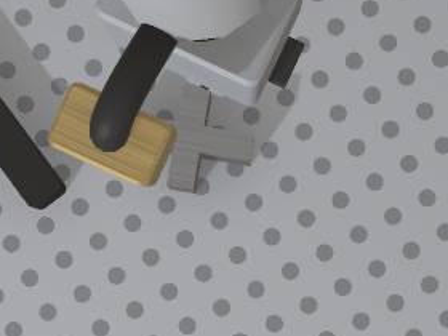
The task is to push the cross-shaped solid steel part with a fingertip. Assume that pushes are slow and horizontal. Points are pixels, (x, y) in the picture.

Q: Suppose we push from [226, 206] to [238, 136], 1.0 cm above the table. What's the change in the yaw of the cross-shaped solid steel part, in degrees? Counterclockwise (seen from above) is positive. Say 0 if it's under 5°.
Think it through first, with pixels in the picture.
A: In the picture, it goes mostly up.
The center of mass is at [189, 140].
The push's line passes right of the center of mass.
Pushing up, right of the center of mass, turns it counterclockwise.
Answer: 33
